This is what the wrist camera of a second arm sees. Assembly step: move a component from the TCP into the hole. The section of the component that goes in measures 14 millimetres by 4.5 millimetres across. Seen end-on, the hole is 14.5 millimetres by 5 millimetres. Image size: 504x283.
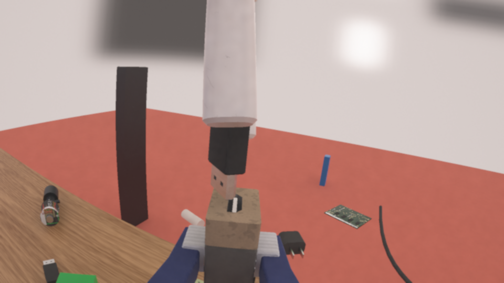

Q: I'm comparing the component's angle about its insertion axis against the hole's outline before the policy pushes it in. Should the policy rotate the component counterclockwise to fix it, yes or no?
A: No.

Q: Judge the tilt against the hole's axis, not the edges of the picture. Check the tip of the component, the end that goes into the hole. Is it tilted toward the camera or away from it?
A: Toward the camera

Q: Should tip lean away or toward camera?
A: away

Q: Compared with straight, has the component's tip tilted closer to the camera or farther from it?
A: Closer to the camera.

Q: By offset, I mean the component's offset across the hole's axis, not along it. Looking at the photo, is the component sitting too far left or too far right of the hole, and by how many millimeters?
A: Too far left, 4 mm

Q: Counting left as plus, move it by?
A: -4 mm
